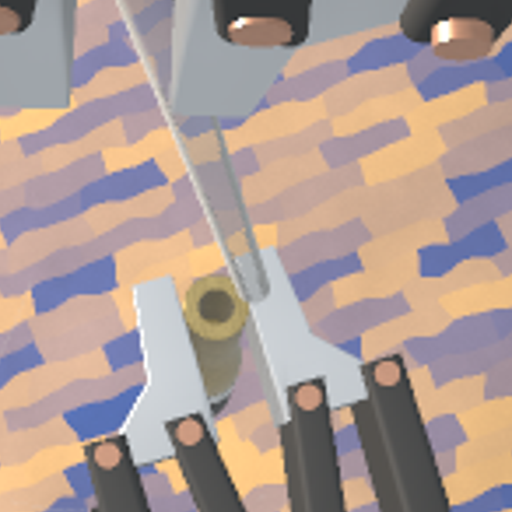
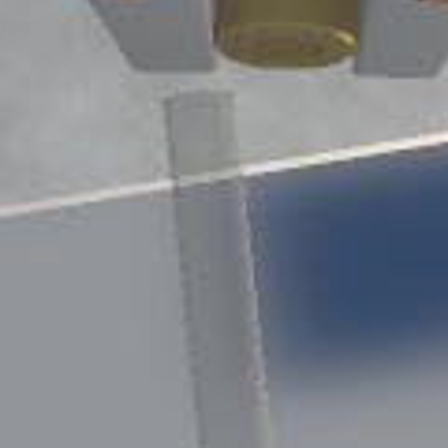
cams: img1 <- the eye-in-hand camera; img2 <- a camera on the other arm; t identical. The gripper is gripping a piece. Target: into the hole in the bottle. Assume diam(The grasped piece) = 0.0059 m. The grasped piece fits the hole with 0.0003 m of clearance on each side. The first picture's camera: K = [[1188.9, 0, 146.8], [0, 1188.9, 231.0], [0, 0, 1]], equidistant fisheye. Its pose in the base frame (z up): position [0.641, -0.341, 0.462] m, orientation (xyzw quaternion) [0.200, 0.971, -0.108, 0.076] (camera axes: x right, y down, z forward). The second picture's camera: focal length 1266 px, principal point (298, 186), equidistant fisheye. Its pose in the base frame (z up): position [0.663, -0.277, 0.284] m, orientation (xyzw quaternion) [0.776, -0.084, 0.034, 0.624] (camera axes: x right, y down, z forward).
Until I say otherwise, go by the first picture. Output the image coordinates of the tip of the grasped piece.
(253, 287)
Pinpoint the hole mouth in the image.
(216, 306)
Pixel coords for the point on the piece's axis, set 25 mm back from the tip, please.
(238, 245)
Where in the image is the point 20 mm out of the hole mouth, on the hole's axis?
(220, 283)
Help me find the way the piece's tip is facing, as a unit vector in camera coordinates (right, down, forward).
[0.18, 0.31, 0.93]
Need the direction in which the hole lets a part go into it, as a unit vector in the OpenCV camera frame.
[0.02, 0.25, 0.97]
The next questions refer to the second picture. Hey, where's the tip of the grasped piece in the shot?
(198, 98)
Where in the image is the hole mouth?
(285, 49)
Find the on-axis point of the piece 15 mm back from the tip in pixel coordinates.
(217, 279)
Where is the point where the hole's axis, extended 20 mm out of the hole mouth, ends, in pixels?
(278, 290)
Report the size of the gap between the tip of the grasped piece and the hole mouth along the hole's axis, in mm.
4.2
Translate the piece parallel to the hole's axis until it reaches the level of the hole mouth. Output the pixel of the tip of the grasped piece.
(200, 50)
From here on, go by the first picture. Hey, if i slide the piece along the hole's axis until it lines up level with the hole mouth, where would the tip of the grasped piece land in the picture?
(252, 292)
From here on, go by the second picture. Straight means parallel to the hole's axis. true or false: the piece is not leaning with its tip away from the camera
true
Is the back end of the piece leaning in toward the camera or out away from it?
away
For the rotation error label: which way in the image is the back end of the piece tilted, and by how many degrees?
Right, 8°
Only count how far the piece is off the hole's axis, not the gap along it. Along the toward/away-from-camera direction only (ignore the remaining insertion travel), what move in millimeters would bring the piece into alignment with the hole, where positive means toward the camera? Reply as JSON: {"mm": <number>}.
{"mm": 1.0}
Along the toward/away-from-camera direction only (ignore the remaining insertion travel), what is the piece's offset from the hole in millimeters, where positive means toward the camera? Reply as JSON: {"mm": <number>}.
{"mm": -1.0}
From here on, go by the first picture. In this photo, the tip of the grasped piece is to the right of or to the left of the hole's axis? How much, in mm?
6.6 mm right
